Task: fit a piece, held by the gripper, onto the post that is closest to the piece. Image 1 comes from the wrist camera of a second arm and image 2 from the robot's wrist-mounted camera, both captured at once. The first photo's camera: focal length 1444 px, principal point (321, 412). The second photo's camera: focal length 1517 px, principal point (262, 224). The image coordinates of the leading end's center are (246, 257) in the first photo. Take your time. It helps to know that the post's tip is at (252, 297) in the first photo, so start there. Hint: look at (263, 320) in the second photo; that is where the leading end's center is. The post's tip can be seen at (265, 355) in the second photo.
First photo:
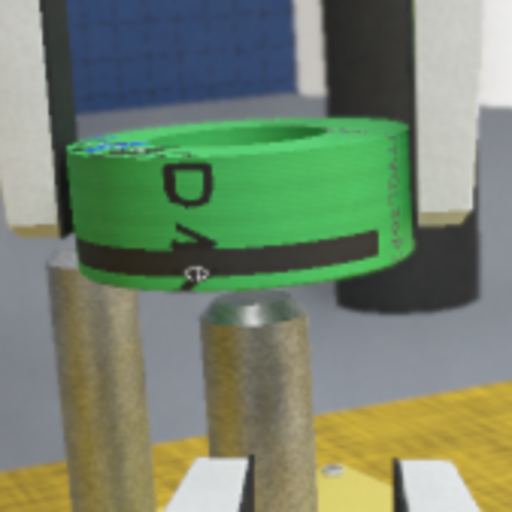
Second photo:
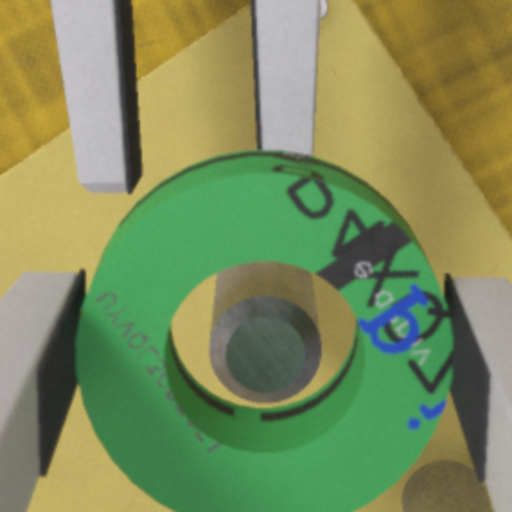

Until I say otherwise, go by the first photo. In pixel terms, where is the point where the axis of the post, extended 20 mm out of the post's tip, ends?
(241, 130)
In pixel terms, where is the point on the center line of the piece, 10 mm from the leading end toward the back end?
(240, 170)
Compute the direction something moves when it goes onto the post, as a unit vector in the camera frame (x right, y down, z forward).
[0.05, 0.96, 0.29]
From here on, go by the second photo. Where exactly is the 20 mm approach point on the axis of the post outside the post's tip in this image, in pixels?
(266, 414)
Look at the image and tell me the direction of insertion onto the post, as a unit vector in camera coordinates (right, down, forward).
[0.00, -0.22, 0.97]
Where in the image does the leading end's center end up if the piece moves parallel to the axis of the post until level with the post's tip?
(263, 305)
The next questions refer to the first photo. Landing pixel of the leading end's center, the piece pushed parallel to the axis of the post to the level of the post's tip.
(250, 308)
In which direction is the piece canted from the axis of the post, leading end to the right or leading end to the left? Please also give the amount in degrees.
0 degrees
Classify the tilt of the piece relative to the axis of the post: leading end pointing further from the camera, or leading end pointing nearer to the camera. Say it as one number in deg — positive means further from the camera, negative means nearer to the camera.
0
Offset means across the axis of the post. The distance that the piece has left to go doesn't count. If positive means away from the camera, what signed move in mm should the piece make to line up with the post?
+6.1 mm
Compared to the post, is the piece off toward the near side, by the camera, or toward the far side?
Toward the near side, 6.1 mm.
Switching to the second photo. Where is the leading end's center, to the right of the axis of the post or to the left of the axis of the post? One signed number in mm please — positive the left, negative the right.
0.2
